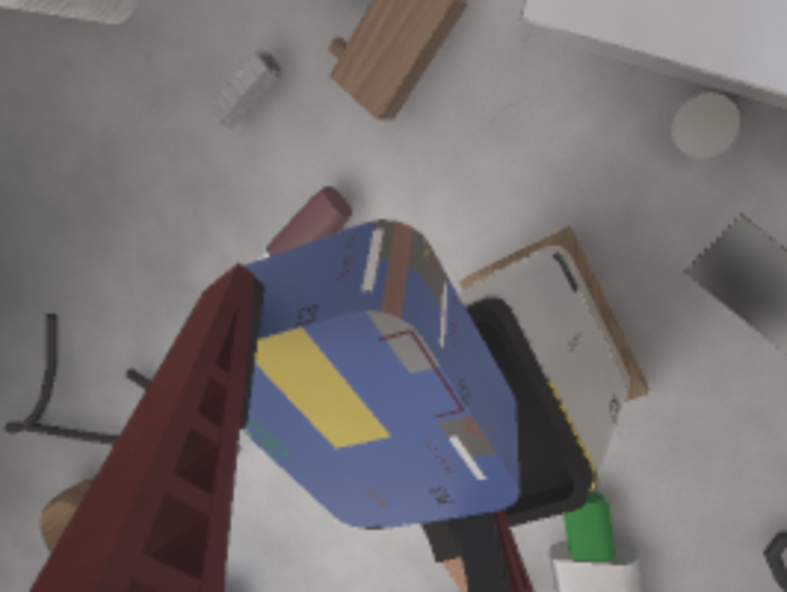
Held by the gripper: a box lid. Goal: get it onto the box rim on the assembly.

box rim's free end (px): x=479, y=426
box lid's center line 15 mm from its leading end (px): x=374, y=410
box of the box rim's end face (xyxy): [372, 298, 595, 537]
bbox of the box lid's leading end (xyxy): [211, 205, 525, 450]
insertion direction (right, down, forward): [0.40, -0.31, 0.86]
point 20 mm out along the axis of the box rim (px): x=450, y=464
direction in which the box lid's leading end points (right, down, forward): [0.07, -0.73, 0.68]
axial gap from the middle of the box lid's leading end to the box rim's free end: 25 mm
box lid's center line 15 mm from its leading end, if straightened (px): x=347, y=378
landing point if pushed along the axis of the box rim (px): x=430, y=320

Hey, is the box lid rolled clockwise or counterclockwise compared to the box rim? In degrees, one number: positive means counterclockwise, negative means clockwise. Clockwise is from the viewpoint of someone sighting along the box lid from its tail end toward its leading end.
-12

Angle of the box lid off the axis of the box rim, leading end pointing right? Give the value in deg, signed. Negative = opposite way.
-17

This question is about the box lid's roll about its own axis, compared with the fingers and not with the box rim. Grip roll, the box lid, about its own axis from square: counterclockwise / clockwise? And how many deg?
12° clockwise

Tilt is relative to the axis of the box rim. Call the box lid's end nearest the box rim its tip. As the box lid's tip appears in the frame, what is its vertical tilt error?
Tip tilted up

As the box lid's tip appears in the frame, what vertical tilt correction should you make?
Tip tilted down

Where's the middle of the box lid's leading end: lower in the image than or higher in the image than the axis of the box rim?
higher

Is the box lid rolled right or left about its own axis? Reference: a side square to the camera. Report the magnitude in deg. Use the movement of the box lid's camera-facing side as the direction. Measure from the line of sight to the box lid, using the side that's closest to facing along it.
33° left
